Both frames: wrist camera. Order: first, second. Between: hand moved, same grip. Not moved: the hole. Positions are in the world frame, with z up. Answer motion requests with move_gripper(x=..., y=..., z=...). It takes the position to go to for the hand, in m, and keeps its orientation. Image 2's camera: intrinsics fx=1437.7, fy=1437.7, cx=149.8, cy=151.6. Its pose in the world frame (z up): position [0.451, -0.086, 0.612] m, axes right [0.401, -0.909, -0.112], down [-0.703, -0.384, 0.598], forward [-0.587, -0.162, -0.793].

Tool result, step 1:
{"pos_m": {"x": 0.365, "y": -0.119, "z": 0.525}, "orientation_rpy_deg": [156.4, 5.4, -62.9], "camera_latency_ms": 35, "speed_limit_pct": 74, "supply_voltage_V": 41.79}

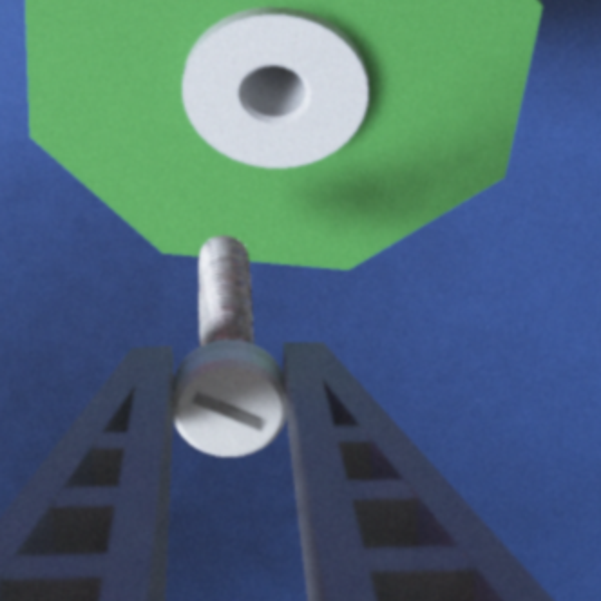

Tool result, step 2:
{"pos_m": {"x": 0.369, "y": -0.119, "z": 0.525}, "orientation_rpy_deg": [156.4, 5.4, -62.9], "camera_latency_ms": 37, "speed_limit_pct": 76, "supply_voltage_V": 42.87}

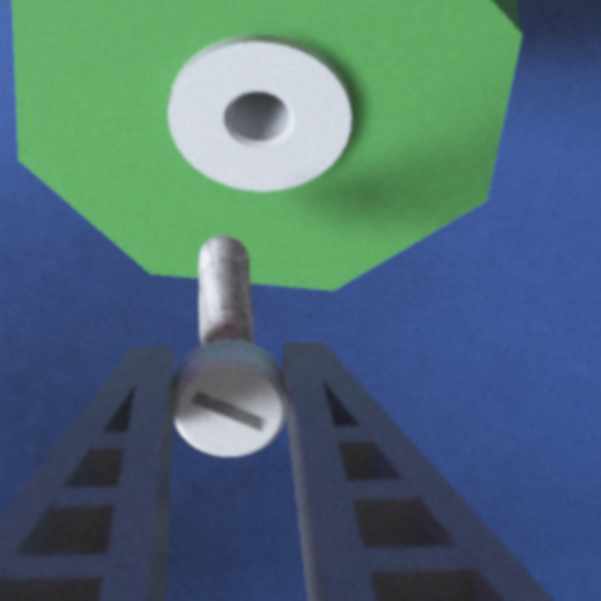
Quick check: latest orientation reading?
[156.4, 5.4, -62.9]
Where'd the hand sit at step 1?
{"x": 0.365, "y": -0.119, "z": 0.525}
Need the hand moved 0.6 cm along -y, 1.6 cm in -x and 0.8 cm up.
move_gripper(x=0.353, y=-0.125, z=0.533)
